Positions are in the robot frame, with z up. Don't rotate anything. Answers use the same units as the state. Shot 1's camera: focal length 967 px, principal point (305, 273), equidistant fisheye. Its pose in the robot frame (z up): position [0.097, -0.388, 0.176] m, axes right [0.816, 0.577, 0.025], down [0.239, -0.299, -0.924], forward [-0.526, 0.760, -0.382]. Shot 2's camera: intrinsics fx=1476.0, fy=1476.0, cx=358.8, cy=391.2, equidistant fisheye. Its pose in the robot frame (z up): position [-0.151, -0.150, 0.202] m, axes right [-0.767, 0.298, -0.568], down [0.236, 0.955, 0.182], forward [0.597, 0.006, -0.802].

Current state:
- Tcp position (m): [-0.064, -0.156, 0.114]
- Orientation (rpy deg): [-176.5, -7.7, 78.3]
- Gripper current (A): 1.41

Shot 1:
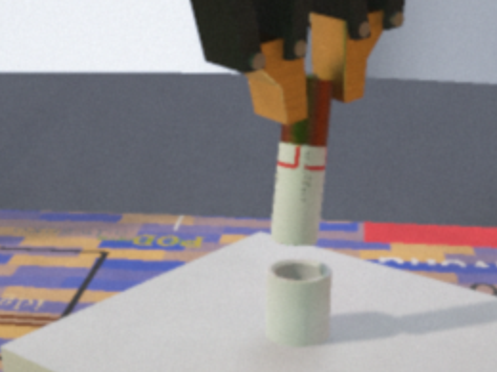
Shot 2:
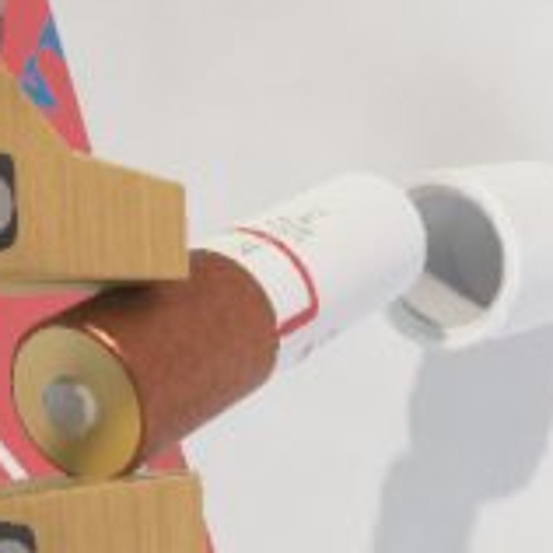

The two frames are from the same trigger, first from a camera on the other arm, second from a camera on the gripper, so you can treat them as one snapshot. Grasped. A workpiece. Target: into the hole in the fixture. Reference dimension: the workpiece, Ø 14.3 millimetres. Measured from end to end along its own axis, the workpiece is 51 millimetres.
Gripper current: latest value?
1.41 A
